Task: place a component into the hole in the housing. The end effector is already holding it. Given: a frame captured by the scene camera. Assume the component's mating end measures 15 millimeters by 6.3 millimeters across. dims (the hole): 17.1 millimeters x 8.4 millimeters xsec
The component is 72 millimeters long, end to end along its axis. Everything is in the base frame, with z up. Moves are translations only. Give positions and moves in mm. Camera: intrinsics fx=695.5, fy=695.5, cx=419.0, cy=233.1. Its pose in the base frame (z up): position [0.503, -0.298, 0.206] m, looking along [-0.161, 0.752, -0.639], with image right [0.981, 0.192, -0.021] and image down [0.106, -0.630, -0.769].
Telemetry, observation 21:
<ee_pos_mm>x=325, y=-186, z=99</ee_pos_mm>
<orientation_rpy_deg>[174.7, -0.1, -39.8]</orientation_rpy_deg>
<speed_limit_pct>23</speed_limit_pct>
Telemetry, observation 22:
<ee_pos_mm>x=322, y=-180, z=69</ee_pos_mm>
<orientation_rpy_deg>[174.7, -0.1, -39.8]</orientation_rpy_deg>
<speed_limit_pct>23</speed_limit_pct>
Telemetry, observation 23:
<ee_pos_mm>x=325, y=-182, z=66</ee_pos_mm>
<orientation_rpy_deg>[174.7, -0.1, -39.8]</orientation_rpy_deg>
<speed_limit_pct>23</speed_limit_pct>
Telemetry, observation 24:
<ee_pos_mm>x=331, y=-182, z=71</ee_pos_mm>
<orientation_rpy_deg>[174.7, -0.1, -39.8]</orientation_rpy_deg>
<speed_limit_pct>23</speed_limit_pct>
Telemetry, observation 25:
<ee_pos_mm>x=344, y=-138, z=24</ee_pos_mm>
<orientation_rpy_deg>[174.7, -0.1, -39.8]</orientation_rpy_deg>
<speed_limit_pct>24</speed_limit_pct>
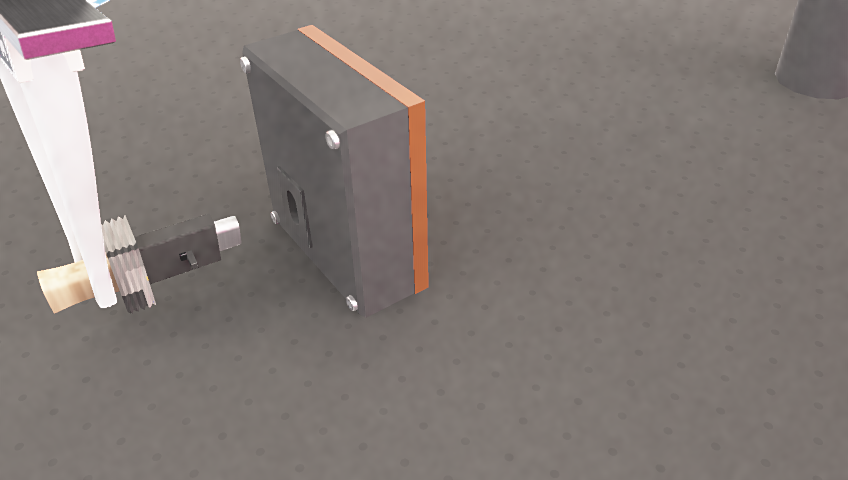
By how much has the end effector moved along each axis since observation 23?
x=19, y=44, z=-42
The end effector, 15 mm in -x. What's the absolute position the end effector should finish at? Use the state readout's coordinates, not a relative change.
x=329, y=-138, z=24
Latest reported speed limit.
24%
